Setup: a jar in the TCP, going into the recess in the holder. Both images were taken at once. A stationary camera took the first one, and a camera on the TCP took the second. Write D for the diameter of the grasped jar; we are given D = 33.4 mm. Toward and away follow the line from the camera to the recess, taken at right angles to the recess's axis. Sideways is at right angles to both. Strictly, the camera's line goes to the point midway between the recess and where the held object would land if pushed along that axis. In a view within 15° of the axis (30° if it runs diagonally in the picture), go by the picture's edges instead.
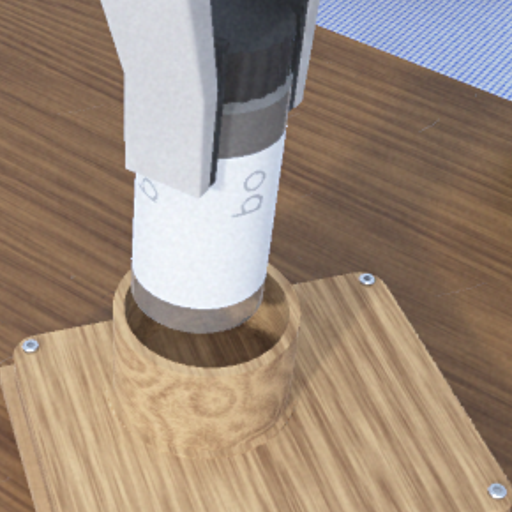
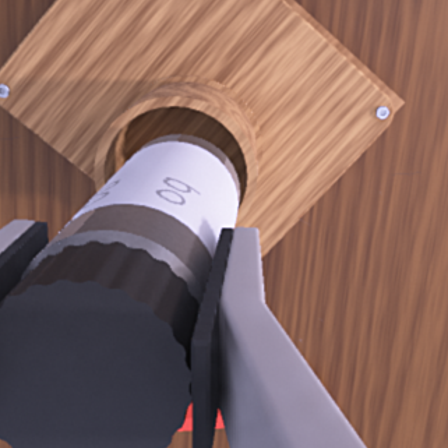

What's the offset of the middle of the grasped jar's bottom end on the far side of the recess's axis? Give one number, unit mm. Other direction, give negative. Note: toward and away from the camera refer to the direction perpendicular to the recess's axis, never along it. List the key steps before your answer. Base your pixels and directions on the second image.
The second image: leading end at (182, 189), recess at (175, 176)
The first image: leading end at (196, 293), recess at (206, 307)
Let g be the gap along the axis, d the offset away from the second image's camera, and s the offset to the right in the second image
s ≈ 3.1 mm
In the second image it looks 2.6 mm out along the axis: 0.35 g + 0.94 d - 0.03 s = 2.6
In the first image it looks 3.3 mm out along the axis: 0.71 g + 0.54 d - 0.45 s = 3.3
Solving: g = 6.2 mm, d = 0.6 mm
So: 0.6
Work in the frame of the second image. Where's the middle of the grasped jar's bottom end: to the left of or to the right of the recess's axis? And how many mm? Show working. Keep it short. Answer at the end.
Leading end at (182, 189), recess at (175, 176)
Gap along the axis ≈ 6.1 mm
Pushed straight in, it lands at (185, 181)
Its miss has a component of 10.6 px right
Scale that way ≈ 3.38 px/mm
Offset = 10.6 / 3.38 = 3.1 mm
So: 3.1 mm right
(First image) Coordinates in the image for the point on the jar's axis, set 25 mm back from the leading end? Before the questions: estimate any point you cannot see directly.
(203, 215)
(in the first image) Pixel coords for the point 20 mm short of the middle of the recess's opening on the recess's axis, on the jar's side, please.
(210, 249)
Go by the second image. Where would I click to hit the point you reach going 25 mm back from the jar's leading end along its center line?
(163, 224)
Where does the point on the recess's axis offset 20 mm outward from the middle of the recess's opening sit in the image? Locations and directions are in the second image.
(164, 201)
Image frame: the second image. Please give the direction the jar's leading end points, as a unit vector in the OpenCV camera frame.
[0.02, -0.20, 0.98]
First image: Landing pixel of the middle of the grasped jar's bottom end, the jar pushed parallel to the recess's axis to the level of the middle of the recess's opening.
(195, 310)
